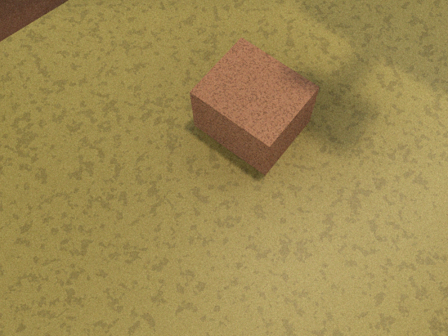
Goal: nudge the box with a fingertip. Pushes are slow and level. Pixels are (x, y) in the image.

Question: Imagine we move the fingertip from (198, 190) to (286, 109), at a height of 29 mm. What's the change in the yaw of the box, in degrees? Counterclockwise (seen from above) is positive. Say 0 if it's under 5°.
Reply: 49
